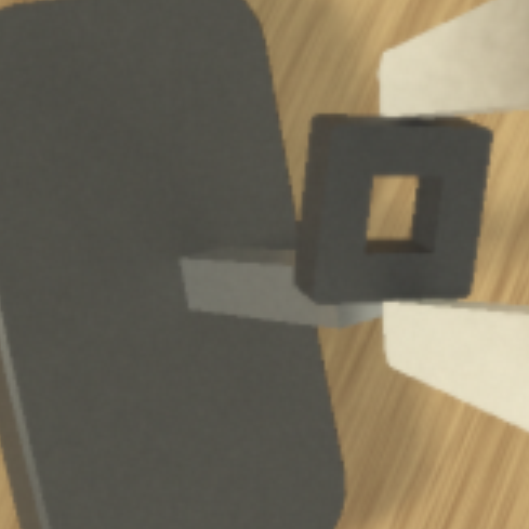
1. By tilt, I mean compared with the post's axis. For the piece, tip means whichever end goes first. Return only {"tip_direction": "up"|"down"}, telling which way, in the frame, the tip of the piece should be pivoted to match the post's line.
{"tip_direction": "down"}
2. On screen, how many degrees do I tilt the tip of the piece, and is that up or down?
16°, down
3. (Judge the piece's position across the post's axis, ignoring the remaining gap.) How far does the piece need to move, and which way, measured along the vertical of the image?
9.5 mm toward the bottom
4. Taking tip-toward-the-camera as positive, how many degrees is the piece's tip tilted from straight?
-6 degrees
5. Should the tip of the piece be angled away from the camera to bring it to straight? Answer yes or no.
no
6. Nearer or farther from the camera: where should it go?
farther
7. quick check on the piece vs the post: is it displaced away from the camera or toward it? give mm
toward the camera, 0.8 mm
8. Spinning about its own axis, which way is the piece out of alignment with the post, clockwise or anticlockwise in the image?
It's out clockwise.
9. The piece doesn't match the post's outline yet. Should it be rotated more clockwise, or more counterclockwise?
It should be rotated more counterclockwise.
